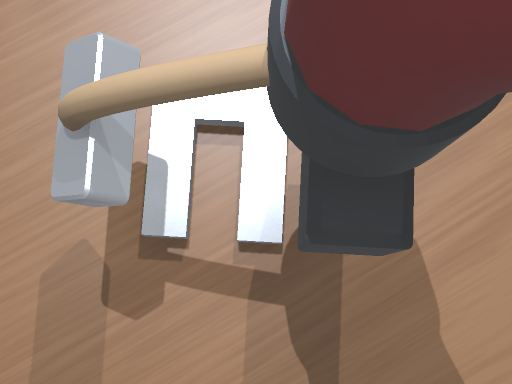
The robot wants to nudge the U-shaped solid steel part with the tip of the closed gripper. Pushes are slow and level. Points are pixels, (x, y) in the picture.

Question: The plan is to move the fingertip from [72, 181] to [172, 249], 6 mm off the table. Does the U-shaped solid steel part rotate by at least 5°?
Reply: Yes.
